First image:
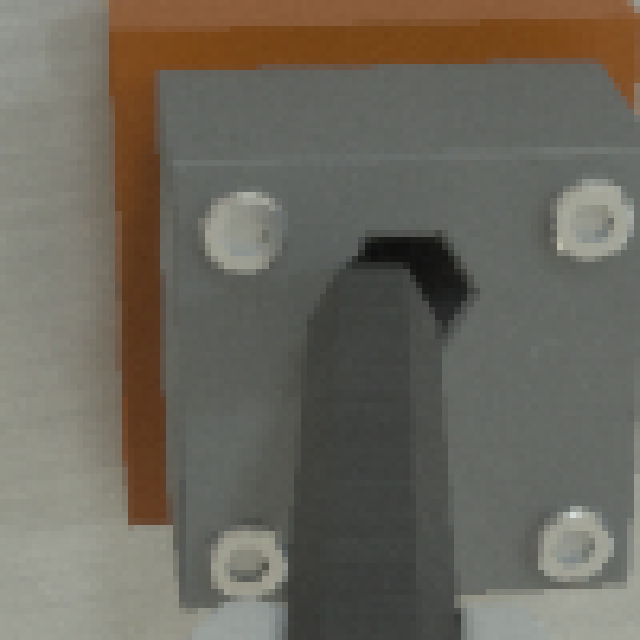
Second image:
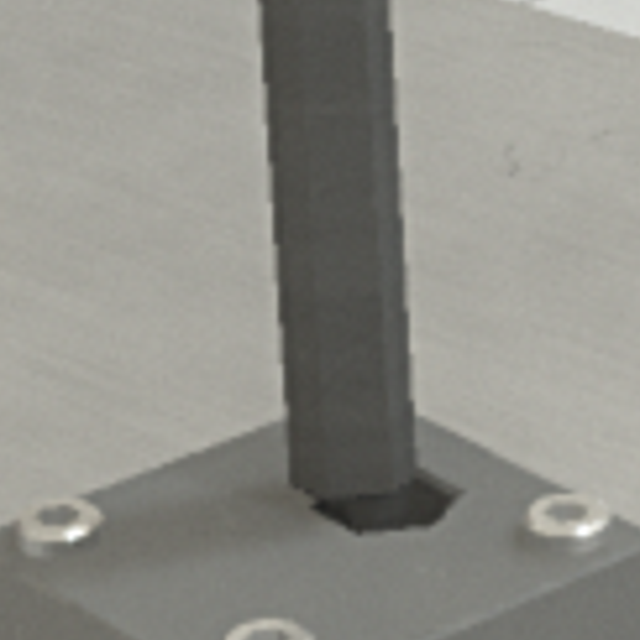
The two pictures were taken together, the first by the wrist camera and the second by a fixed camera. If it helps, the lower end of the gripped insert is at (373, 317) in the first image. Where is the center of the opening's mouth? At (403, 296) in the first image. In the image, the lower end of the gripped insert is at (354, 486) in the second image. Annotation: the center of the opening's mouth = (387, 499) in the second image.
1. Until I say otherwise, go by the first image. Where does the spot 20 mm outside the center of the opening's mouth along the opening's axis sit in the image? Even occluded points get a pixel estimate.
(441, 403)

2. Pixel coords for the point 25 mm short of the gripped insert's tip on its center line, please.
(372, 428)

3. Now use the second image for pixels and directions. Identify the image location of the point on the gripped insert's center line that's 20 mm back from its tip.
(339, 251)

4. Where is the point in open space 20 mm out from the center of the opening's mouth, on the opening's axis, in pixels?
(375, 277)

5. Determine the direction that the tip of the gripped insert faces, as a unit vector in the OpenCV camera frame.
[0.03, 0.97, 0.25]

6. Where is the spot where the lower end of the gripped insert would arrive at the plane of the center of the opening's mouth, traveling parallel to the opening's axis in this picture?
(354, 495)

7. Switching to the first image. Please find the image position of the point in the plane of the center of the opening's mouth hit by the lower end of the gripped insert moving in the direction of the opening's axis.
(372, 313)

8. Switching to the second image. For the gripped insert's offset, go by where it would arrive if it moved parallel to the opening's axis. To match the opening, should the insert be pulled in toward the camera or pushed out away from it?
Pulled in

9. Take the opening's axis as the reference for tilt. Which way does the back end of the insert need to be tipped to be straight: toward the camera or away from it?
The back end needs to be tipped toward the camera.

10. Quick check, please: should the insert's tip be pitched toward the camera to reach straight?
No

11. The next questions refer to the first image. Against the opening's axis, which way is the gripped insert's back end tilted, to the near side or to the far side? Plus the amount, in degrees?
7° to the near side
